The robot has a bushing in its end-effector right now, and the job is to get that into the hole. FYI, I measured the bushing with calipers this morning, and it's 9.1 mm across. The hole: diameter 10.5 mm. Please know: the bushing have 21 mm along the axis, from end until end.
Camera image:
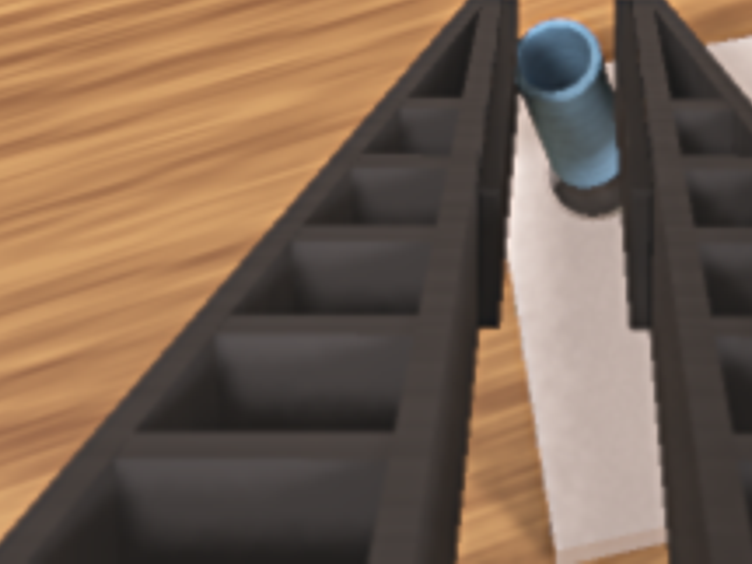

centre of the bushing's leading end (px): (587, 147)
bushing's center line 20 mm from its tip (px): (556, 61)
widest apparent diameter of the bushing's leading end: 83 px
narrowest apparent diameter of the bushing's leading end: 76 px
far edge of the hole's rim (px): (594, 125)
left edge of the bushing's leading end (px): (546, 147)
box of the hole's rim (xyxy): [548, 125, 636, 214]
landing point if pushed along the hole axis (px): (585, 182)
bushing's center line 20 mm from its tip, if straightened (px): (590, 78)
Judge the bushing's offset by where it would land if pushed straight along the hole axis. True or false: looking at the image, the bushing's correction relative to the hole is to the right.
True
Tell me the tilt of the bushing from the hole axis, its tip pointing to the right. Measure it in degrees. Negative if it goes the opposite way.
10
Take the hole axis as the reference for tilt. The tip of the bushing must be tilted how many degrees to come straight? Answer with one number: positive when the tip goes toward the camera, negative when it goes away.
-5°
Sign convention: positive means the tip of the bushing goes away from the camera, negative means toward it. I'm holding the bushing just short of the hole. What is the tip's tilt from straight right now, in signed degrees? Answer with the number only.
-5
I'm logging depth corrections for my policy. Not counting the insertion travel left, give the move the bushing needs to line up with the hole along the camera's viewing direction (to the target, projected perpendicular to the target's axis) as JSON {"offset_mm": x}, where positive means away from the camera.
{"offset_mm": 1.5}
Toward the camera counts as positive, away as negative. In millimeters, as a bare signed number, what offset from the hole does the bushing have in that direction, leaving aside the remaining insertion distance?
1.5
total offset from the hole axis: 1.7 mm
